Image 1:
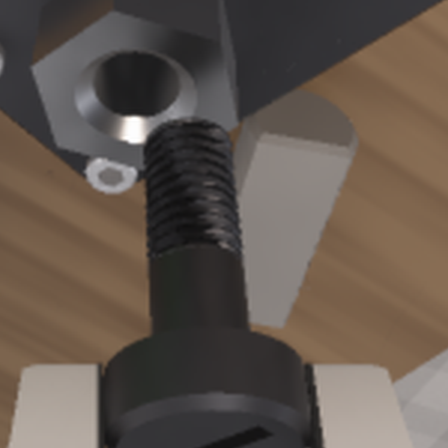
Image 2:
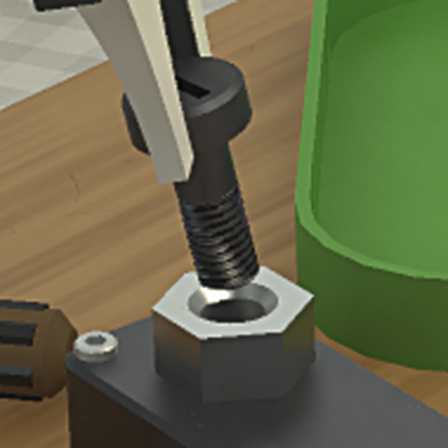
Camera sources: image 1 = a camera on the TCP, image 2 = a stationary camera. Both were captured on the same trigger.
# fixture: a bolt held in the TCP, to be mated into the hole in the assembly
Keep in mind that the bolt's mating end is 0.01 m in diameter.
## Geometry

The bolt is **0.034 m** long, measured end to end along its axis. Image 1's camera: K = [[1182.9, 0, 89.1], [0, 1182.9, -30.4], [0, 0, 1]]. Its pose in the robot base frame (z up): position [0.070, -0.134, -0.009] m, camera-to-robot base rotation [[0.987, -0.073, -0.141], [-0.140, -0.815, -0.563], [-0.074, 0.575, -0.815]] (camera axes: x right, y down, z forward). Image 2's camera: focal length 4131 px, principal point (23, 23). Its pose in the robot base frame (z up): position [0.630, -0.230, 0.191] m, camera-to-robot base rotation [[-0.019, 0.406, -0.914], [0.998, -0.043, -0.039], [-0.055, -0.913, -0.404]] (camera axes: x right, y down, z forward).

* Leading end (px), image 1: (187, 142)
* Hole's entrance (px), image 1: (135, 96)
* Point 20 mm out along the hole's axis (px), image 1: (127, 225)
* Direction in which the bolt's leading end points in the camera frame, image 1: [0.00, -0.71, 0.71]
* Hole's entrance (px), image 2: (232, 302)
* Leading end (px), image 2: (229, 275)
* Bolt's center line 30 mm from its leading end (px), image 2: (187, 108)
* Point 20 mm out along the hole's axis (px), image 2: (228, 187)
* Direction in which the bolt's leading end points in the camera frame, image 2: [0.24, 0.87, 0.43]
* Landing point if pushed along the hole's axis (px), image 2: (231, 320)
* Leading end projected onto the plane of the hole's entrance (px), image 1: (187, 96)
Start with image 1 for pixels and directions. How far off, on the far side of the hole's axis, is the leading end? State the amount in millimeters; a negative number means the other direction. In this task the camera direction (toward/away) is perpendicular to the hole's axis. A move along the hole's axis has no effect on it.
0
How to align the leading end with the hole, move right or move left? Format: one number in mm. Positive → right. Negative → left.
-6
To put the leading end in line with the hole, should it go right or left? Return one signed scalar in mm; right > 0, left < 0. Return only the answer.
-6
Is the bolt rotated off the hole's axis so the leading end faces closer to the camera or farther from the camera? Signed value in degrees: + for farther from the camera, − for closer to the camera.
-10.0
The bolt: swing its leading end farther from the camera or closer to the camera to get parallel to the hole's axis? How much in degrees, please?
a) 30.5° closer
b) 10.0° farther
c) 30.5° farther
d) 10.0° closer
b
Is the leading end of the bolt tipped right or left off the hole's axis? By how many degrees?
Left, 4.1°
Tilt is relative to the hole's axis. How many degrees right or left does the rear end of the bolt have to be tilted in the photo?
4.1° left.
